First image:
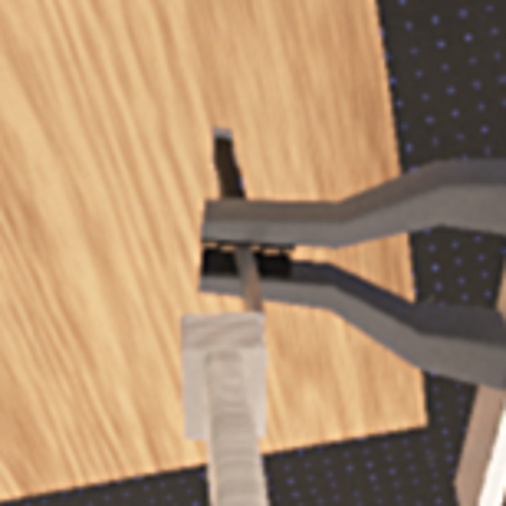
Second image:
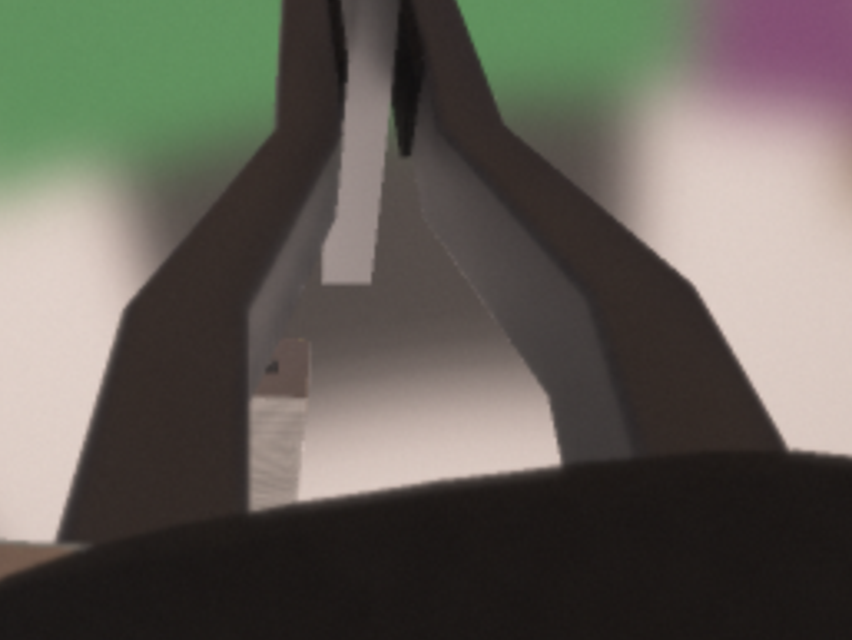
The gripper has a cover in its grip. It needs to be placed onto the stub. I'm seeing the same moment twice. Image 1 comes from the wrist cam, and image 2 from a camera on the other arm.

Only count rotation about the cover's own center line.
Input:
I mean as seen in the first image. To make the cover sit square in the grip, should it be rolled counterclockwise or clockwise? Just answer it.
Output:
Clockwise
